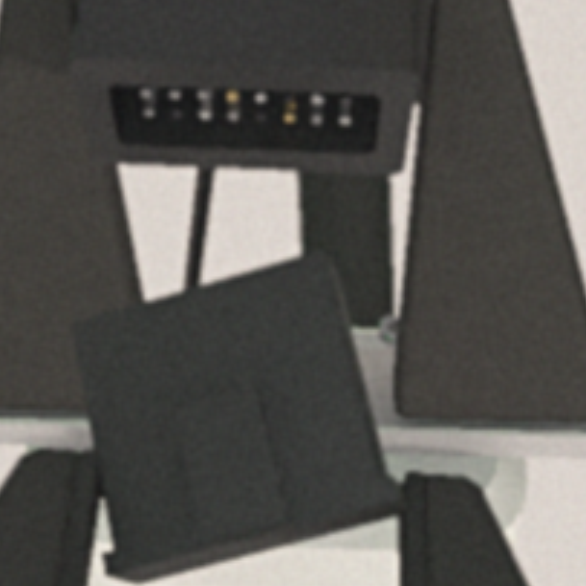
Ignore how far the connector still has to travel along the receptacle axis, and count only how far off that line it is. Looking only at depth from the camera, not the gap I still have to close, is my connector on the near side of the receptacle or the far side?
It's on the far side.
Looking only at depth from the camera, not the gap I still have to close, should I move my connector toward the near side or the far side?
Toward the near side.
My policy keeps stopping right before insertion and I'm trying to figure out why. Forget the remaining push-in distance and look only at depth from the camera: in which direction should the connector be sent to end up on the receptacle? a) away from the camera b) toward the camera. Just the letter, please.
b
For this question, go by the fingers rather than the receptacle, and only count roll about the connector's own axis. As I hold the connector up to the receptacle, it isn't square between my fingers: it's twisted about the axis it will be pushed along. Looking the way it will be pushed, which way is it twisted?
Counterclockwise
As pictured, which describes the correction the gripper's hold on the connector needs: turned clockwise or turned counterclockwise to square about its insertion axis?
It needs to be turned clockwise.
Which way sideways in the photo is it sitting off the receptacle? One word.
left
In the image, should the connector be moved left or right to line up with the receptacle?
Right
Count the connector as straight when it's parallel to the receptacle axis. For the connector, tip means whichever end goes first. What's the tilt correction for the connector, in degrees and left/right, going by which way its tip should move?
16° right
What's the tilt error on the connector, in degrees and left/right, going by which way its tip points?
16° left
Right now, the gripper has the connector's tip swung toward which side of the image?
Left
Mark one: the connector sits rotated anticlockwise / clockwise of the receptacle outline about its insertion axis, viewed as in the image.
anticlockwise
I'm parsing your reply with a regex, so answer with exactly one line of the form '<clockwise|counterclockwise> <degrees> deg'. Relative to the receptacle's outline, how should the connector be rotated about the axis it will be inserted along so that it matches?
clockwise 13 deg
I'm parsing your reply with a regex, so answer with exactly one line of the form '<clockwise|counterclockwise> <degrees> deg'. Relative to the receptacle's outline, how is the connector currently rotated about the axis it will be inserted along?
counterclockwise 13 deg
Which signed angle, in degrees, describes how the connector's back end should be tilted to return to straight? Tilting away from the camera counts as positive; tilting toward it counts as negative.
-8°
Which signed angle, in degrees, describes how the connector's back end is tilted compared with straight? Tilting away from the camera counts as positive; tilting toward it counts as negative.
+8°
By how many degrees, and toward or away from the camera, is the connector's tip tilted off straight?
8 degrees, toward the camera.
